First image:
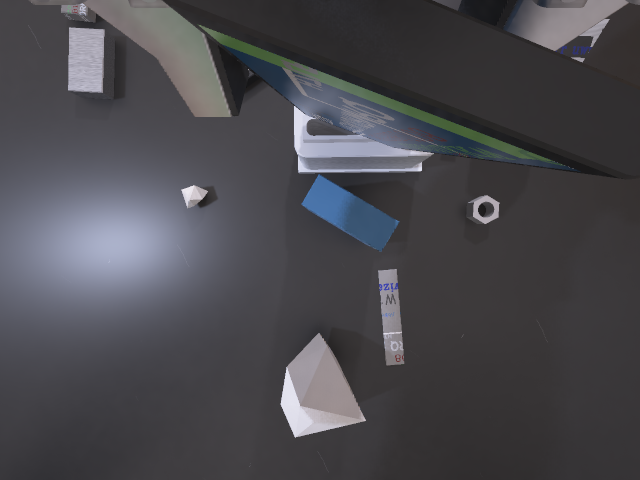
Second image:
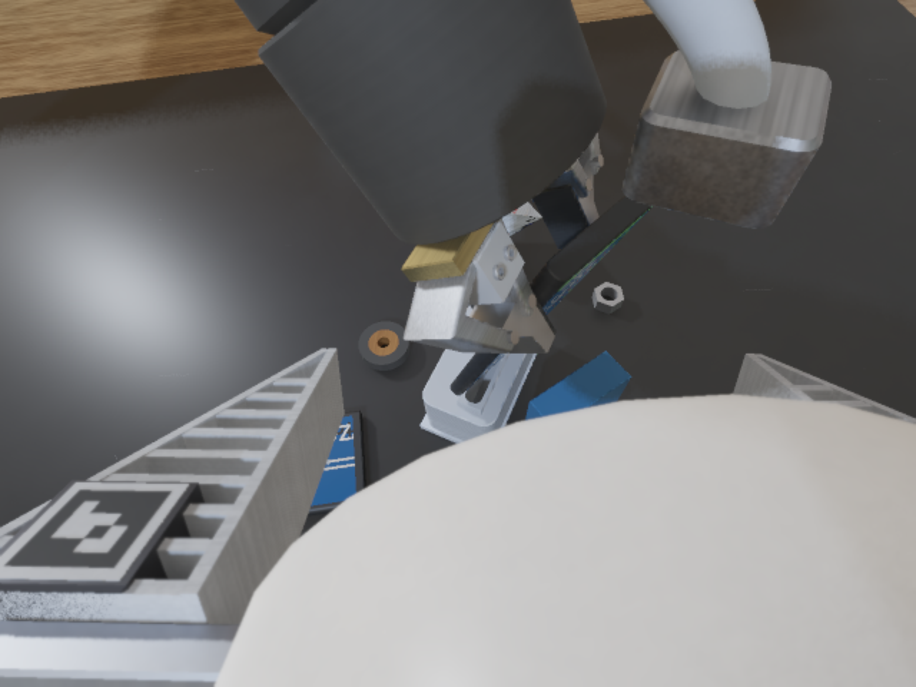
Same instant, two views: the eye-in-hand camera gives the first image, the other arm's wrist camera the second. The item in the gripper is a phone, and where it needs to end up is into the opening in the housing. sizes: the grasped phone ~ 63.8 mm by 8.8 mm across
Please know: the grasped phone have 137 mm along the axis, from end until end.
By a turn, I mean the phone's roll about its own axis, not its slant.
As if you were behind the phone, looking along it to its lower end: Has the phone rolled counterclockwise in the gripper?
no

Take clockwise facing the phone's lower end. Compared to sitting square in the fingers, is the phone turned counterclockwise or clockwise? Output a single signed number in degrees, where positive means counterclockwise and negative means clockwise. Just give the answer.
19
